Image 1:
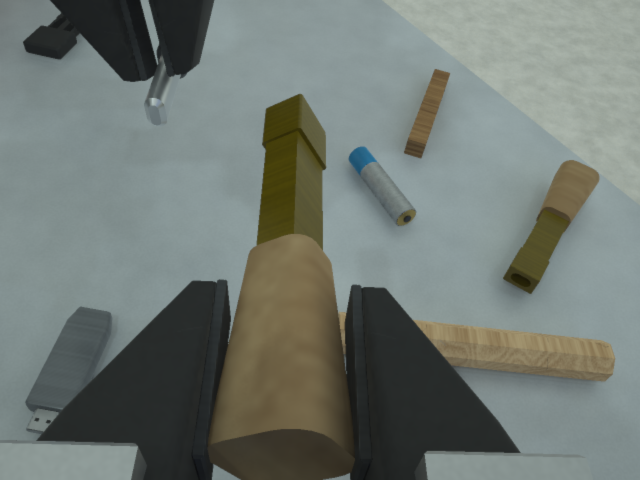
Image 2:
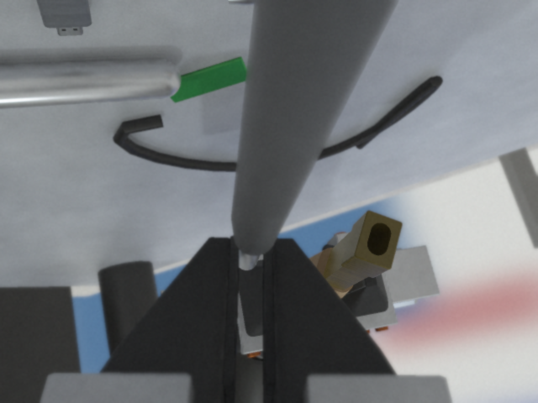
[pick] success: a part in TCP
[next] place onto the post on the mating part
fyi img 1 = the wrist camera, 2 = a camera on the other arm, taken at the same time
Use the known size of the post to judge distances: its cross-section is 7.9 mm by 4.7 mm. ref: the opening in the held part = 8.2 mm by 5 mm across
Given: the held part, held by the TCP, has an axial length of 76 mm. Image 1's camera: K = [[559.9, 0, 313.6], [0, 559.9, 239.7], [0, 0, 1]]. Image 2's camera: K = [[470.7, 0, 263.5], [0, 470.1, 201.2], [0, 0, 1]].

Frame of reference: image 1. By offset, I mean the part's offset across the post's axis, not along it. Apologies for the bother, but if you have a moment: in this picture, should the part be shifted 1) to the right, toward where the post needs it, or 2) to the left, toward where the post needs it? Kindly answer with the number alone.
2

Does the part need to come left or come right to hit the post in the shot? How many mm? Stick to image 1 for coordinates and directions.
Left, 31.3 mm

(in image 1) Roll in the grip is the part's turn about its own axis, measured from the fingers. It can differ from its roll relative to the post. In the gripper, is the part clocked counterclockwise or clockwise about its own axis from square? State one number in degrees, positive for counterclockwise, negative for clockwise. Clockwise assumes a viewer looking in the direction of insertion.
30.2

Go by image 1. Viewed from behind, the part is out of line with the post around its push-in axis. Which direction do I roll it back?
Clockwise

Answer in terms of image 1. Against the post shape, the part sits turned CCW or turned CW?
CCW
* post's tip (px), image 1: (154, 115)
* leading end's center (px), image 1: (296, 121)
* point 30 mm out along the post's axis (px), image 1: (124, 208)
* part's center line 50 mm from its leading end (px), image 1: (288, 301)
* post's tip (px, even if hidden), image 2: (245, 253)
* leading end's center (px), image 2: (379, 238)
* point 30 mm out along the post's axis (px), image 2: (239, 275)
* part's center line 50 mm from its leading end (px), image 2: (330, 274)
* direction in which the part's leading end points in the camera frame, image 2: [0.10, -0.31, -0.94]
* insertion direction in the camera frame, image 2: [0.10, -0.31, -0.94]
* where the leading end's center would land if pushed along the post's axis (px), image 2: (381, 237)
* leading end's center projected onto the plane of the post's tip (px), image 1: (296, 117)

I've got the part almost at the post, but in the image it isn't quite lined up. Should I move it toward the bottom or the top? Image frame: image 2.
bottom

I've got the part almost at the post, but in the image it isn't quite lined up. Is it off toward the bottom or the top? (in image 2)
top
